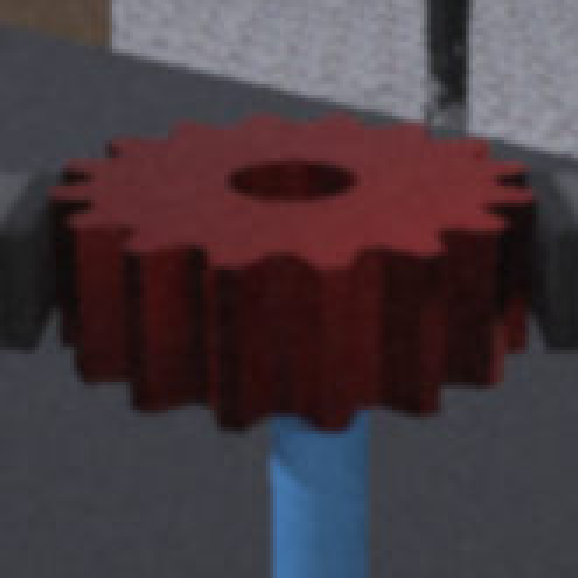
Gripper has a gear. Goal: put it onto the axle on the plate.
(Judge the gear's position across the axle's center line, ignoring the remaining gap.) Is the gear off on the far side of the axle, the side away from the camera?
No
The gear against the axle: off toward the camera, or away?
toward the camera
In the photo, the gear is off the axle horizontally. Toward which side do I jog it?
The right side
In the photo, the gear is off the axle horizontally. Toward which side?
The left side
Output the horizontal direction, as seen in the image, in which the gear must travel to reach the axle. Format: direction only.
right
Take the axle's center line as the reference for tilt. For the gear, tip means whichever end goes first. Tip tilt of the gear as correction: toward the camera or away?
As correction, the tip should be tilted 3.3° toward the camera.
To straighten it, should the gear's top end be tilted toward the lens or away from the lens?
Away from the lens, 3.3 degrees.
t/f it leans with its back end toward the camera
true
